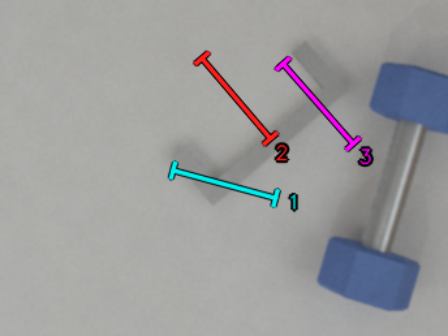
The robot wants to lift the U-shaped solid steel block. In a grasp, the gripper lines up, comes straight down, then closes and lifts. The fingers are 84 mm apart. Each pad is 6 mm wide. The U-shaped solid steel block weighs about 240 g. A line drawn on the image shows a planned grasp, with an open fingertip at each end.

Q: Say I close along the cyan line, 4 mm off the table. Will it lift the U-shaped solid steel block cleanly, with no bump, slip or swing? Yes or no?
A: No
